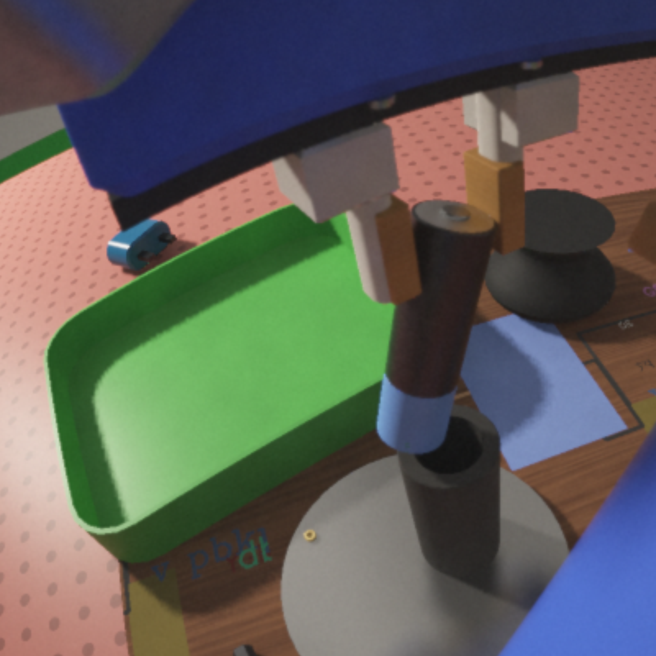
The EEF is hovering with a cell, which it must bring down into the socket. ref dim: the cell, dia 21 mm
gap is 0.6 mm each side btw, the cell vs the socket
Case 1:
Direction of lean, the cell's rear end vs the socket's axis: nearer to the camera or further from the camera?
further

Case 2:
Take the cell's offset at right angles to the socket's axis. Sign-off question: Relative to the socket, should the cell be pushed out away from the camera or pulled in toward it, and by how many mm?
In toward the camera, 3.8 mm

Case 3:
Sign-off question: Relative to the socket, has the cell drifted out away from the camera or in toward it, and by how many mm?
Out away from the camera, 3.8 mm

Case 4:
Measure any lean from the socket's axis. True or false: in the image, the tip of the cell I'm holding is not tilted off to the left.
False

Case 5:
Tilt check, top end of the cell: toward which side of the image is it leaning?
Right

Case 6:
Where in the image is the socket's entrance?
[448, 444]

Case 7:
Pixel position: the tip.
[411, 429]

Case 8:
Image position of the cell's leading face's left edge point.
[377, 428]

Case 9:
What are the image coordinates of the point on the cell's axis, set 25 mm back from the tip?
[423, 364]

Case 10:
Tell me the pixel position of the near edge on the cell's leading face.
[415, 454]

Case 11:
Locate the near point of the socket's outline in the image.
[453, 473]

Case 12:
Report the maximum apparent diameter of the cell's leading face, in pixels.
68

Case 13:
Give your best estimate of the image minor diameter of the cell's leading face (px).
47

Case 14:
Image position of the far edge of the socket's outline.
[443, 416]

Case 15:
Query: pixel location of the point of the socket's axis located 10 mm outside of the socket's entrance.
[445, 424]

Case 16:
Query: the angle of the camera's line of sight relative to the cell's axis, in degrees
47

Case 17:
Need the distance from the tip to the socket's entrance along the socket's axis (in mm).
5.0

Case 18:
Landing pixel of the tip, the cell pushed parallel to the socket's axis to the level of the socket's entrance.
[413, 439]

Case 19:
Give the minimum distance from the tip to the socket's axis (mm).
11.2
